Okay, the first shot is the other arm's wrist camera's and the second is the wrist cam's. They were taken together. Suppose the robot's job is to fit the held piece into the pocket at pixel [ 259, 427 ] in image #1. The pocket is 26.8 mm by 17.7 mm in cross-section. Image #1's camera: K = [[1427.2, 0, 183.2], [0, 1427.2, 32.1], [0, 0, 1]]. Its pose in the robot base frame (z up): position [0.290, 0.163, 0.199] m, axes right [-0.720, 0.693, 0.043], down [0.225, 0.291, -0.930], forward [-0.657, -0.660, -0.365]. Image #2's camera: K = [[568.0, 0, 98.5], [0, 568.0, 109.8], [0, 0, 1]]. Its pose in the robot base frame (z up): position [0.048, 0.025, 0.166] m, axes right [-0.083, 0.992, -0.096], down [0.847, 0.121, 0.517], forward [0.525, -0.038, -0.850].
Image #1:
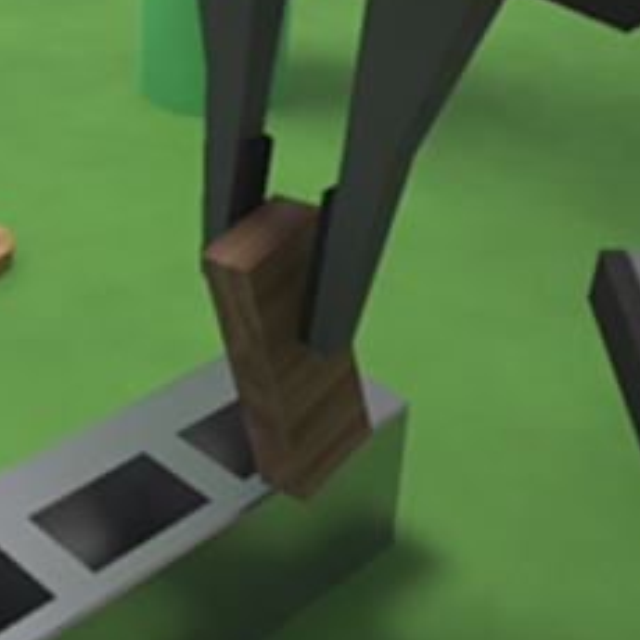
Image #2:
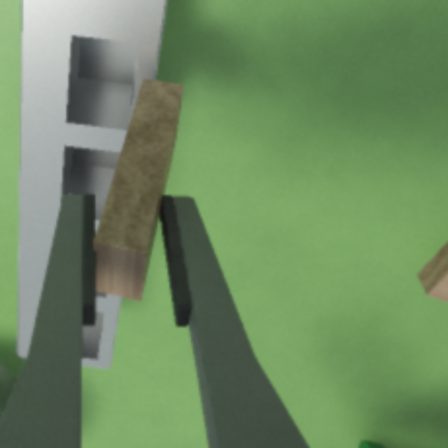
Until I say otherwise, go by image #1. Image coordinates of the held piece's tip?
(317, 457)
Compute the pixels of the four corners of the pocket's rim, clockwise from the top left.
(174, 433), (273, 378), (342, 420), (243, 481)
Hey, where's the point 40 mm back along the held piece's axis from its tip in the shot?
(271, 273)
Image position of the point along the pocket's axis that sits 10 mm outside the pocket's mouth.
(262, 382)
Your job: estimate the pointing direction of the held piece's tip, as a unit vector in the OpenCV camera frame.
[0.23, 0.88, 0.42]
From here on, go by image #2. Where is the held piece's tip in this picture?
(160, 109)
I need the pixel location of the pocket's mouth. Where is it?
(101, 84)
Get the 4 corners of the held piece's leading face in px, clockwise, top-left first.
(143, 78), (183, 84), (176, 137), (139, 131)
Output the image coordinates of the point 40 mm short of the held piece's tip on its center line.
(127, 237)
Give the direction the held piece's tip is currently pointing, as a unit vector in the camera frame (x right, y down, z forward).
[0.25, -0.68, 0.69]
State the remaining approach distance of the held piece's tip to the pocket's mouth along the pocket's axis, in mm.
4.2 mm
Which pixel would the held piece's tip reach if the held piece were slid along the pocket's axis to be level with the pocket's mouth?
(160, 101)
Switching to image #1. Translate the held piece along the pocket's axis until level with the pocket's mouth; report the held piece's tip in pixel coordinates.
(315, 476)
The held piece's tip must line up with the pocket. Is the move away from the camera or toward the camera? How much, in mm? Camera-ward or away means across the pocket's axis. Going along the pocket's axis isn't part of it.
Away, 12.4 mm
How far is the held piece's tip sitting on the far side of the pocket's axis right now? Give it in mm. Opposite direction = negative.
-12.4
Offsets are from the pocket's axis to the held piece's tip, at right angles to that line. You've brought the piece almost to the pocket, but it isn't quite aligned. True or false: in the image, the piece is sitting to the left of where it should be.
False
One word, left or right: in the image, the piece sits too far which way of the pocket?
right
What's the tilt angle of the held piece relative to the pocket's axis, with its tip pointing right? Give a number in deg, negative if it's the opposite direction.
15
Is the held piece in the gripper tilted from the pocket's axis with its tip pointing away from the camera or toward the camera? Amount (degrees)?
Away, 6°
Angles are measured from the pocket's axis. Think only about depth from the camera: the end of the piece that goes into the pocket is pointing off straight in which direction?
Away from the camera
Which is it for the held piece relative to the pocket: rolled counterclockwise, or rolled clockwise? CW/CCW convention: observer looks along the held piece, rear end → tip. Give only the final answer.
Counterclockwise
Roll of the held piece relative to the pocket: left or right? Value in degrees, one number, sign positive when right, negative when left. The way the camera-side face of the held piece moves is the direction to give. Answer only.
3
